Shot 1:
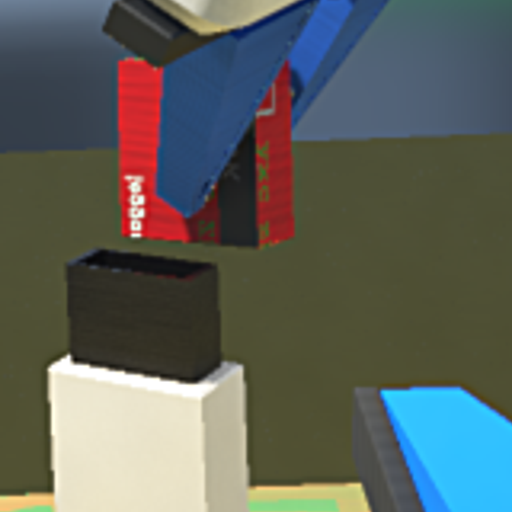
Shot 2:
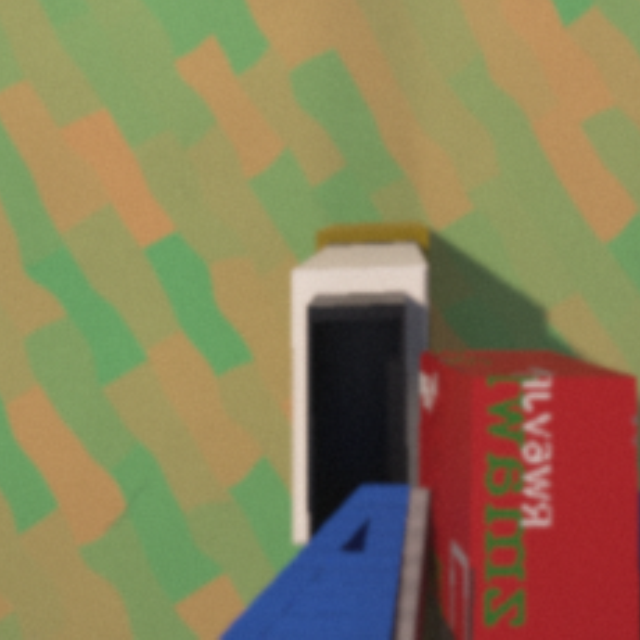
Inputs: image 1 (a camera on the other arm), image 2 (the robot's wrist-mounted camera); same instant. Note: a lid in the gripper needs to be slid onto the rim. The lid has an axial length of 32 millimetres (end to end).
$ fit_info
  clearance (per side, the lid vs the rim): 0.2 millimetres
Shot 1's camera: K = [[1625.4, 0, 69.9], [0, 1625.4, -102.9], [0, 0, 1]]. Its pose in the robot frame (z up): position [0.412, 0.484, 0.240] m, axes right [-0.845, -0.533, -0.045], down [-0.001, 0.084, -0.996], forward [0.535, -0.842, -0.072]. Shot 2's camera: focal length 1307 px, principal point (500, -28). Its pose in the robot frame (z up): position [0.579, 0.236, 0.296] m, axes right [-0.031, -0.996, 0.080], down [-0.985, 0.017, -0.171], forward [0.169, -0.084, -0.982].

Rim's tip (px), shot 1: (141, 263)
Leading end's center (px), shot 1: (207, 237)
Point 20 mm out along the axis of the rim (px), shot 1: (136, 152)
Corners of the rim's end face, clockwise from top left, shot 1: (65, 263), (95, 247), (218, 264), (190, 280)
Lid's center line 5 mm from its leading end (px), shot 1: (206, 209)
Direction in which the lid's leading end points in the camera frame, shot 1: [0.02, 1.00, -0.04]
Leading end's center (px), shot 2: (483, 495)
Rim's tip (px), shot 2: (357, 430)
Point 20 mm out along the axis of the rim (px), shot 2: (351, 469)
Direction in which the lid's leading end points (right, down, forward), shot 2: [-0.19, 0.21, 0.96]
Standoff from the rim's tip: 0.002 m
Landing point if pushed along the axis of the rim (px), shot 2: (482, 491)
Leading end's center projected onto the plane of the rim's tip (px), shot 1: (207, 248)
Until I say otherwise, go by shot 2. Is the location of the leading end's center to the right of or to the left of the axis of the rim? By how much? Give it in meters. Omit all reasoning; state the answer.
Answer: 0.013 m right
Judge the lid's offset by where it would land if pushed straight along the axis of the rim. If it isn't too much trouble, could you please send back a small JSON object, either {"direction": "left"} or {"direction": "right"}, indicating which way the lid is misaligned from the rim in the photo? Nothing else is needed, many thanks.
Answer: {"direction": "right"}
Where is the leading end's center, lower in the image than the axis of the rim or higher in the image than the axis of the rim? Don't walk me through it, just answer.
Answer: Lower
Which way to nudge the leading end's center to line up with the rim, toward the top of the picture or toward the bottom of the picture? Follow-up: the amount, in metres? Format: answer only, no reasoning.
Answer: 0.006 m up
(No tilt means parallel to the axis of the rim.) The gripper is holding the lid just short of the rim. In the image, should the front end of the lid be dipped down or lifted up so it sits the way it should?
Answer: up
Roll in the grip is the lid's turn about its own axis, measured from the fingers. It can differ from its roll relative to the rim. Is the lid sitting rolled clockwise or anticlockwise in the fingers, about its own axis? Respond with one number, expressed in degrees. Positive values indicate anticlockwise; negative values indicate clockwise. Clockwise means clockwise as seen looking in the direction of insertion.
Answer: 1
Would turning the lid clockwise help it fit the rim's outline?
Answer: No.
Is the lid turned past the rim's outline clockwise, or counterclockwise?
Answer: clockwise
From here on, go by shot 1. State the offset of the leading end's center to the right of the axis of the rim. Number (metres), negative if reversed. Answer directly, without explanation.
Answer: 0.012
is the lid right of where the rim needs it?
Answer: yes
